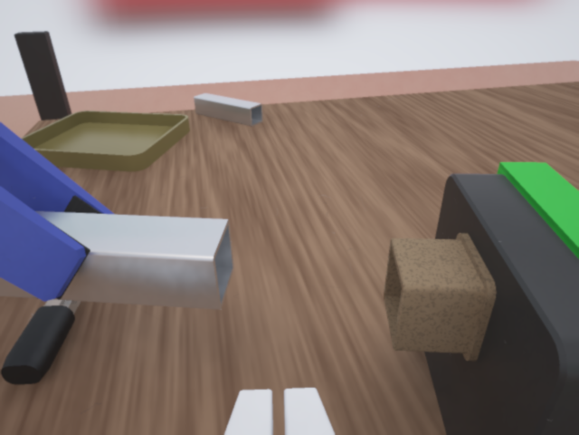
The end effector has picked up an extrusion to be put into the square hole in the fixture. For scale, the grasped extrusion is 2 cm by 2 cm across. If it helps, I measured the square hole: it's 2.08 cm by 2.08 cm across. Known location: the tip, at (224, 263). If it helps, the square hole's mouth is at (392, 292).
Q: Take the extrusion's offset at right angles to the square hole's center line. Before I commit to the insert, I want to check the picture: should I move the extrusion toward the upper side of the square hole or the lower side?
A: Move it toward the lower side in the picture.
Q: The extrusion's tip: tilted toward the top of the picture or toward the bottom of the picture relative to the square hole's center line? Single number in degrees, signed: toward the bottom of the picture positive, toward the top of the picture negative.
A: 1
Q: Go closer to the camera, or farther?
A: Farther.
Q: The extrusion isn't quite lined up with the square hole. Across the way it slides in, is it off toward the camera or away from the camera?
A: toward
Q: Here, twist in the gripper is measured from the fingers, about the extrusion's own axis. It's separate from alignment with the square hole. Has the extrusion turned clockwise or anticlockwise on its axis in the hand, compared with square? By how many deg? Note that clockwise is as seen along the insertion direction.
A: Clockwise, 25 deg
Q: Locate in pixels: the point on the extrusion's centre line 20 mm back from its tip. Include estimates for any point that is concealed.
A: (159, 260)
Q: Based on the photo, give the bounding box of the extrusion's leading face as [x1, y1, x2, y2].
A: [212, 217, 234, 312]
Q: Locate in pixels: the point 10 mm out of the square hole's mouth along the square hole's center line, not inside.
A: (359, 291)
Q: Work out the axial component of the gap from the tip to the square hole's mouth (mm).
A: 50.6 mm
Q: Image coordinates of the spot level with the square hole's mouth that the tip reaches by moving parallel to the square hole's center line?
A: (396, 268)
